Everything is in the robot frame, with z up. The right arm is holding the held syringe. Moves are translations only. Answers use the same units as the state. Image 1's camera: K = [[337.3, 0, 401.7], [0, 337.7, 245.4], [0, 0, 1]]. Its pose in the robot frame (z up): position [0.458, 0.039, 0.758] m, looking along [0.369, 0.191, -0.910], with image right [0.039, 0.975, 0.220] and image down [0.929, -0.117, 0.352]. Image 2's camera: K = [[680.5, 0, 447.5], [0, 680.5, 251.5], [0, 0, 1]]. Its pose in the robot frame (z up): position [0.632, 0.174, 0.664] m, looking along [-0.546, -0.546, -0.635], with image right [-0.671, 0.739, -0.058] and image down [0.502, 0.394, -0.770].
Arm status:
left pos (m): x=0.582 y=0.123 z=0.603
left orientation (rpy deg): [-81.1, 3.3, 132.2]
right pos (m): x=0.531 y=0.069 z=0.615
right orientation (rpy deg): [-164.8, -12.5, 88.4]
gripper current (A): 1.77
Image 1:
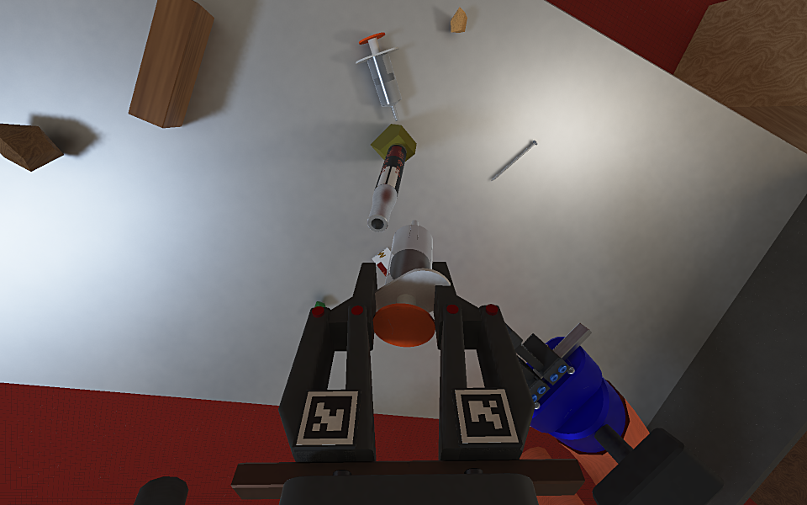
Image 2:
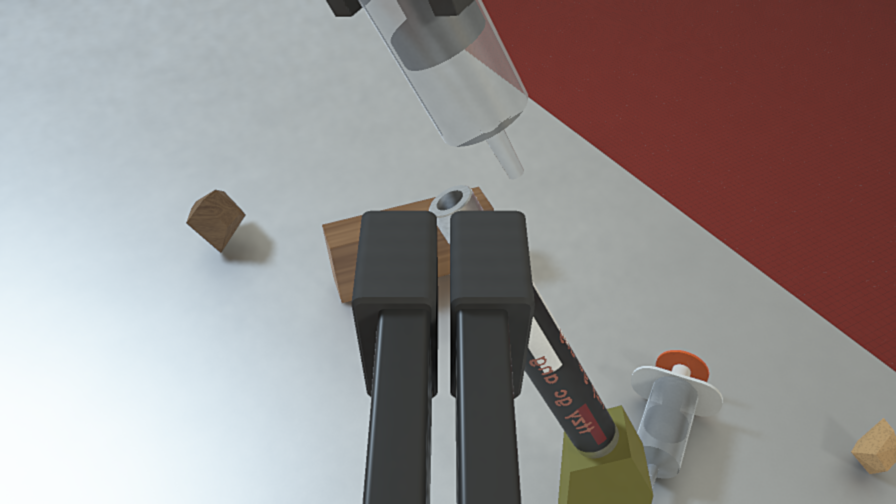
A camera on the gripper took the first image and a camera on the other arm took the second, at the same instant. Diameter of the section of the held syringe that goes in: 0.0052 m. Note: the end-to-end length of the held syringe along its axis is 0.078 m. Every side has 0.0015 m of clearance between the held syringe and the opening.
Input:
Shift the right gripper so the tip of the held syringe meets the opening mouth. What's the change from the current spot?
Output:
x=0.003 y=-0.021 z=-0.015
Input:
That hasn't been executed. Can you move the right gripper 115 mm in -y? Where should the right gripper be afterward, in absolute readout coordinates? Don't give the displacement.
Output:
x=0.531 y=-0.046 z=0.615
